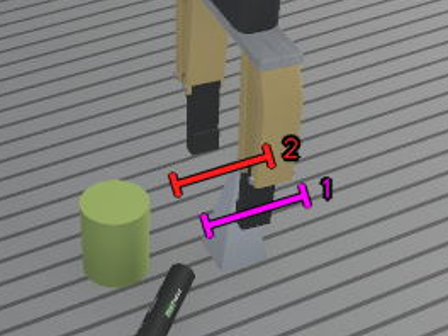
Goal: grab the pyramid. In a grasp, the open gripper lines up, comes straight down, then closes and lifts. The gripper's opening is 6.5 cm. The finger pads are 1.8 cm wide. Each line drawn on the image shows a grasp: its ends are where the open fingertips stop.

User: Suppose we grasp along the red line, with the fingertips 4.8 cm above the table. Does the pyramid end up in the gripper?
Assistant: No.
